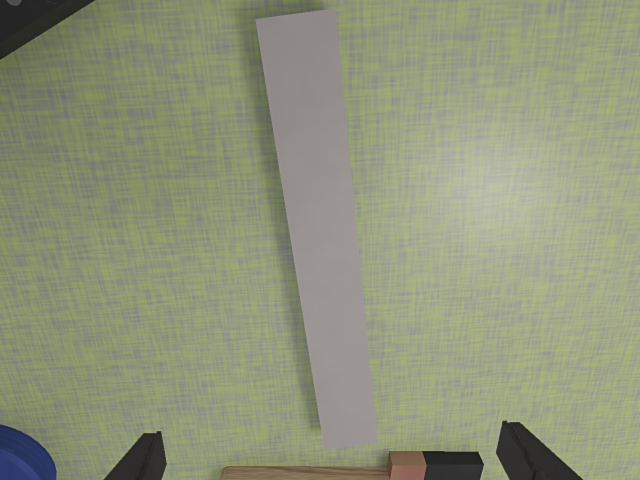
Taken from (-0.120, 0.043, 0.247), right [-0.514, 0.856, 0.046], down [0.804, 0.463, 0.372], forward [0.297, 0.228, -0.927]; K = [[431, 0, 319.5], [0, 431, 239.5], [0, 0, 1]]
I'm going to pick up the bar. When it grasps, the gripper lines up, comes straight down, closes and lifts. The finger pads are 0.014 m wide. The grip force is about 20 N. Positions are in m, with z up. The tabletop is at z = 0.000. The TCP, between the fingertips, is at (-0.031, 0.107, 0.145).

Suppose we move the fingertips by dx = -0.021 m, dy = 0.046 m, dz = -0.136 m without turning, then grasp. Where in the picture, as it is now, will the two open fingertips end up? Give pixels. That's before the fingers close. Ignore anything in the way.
(314, 268) and (482, 266)

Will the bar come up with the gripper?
No.
